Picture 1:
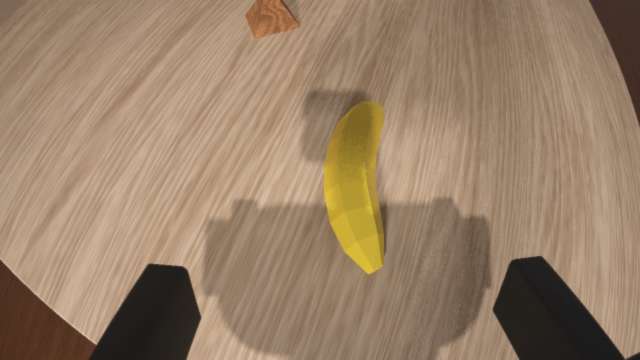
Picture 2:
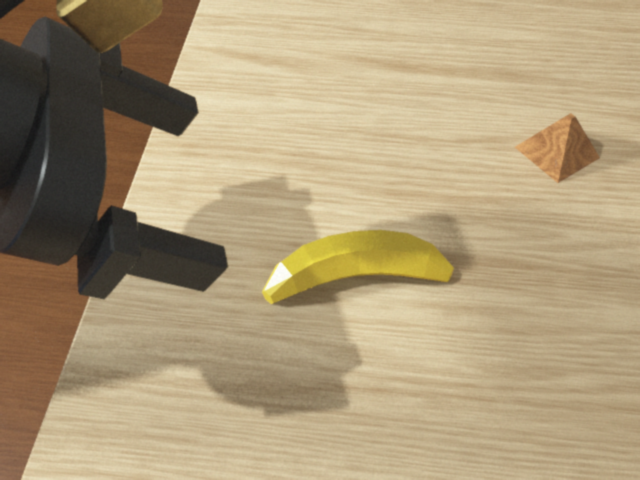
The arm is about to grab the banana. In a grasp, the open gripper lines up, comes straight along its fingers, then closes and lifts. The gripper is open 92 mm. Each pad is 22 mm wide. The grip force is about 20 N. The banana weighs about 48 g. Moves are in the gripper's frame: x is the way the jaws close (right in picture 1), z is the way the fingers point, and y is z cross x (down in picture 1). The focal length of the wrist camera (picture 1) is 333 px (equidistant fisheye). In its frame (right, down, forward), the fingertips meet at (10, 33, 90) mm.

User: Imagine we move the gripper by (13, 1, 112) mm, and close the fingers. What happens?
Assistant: It's held firmly, and lifts cleanly.

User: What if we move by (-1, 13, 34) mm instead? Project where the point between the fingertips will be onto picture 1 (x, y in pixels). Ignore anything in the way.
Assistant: (341, 262)

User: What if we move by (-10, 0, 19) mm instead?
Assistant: (317, 256)

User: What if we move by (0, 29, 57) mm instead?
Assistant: (339, 260)

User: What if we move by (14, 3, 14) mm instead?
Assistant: (391, 270)

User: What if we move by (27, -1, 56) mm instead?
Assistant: (403, 203)

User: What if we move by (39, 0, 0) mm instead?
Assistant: (479, 286)

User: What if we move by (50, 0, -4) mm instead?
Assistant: (513, 290)
